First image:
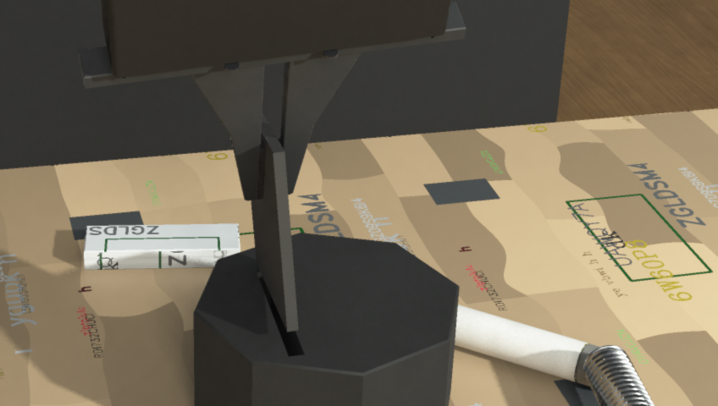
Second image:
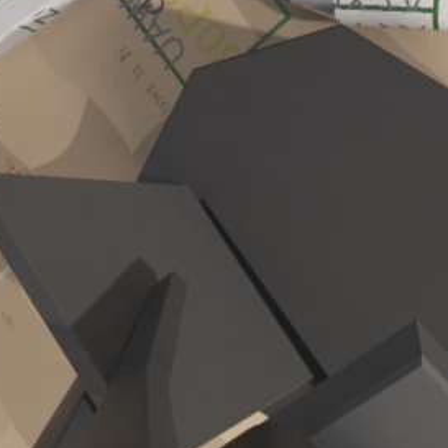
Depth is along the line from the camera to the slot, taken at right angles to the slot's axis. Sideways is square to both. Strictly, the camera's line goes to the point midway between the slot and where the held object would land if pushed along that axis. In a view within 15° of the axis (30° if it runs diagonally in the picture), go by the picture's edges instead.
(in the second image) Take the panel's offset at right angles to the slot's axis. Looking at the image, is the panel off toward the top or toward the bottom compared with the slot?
It's off toward the top of the image.
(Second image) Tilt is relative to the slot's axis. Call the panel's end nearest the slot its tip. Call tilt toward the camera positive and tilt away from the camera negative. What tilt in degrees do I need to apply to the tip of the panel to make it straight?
-5.2°
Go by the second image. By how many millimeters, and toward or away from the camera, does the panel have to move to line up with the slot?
1.3 mm toward the camera.
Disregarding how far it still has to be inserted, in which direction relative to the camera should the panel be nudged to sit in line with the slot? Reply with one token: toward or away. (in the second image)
toward
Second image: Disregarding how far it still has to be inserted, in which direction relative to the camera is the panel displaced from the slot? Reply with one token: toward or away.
away
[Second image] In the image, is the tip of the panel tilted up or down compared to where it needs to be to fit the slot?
down
